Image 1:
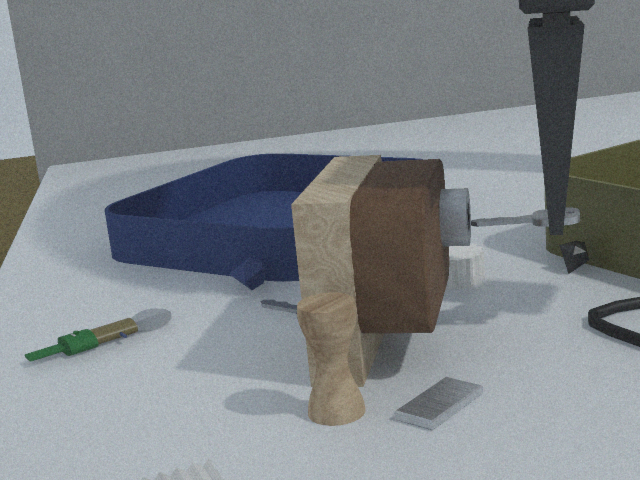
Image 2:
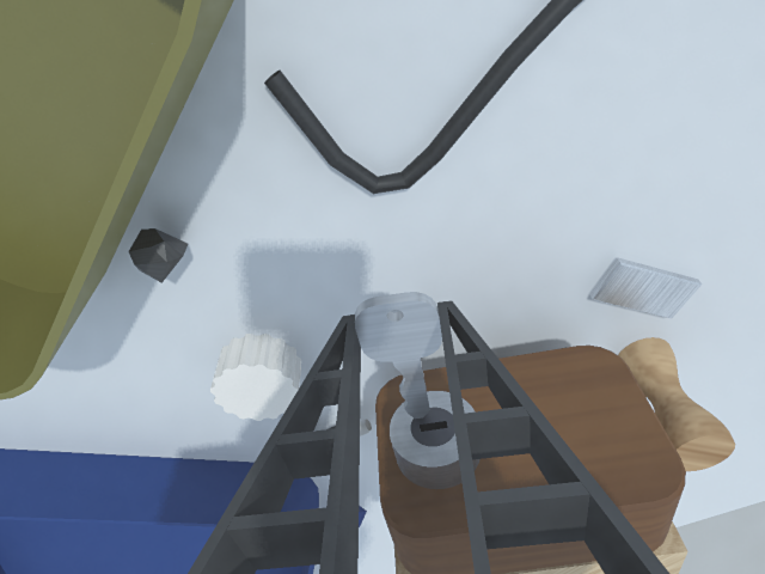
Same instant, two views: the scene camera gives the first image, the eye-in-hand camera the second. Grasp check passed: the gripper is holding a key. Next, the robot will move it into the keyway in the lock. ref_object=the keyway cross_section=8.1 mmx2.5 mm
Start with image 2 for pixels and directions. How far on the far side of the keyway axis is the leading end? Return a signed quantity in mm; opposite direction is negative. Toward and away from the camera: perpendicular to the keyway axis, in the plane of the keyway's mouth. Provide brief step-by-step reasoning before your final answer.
Image 2: leading end at [418, 415], keyway at [433, 426]
Image 1: leading end at [471, 223], keyway at [468, 216]
Let g be the gap along the axis, d the offset away from image 2's camera, and s the offset to the right in image 2
s ≈ -3.7 mm
In image 2 it looks 3.9 mm out along the axis: 0.58 g + 0.81 d + 0.02 s = 3.9
In image 1 it looks 1.1 mm out along the axis: 1.0 g + 0.03 d - 0.08 s = 1.1
Solving: g = 0.7 mm, d = 4.4 mm
Final answer: 4.4
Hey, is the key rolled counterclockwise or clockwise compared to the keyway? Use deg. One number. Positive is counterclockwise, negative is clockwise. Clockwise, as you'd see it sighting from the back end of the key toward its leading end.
-2
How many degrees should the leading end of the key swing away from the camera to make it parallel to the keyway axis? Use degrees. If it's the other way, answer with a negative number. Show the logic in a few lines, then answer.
If it were straight, the key would be seen about 37° from end-on
It's seen about 35° from end-on
Its back end leans 37 - 35 = 2° closer to the camera, so its leading end points farther from the camera
Final answer: -2
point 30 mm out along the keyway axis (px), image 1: [535, 214]
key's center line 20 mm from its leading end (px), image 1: [515, 219]
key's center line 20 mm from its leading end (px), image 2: [409, 373]
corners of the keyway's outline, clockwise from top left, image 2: [419, 424], [446, 420], [447, 427], [420, 432]
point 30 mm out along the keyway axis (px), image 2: [419, 357]
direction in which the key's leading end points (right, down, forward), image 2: [0.17, 0.74, 0.65]
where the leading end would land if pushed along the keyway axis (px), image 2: [418, 416]
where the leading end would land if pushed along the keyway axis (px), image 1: [469, 223]
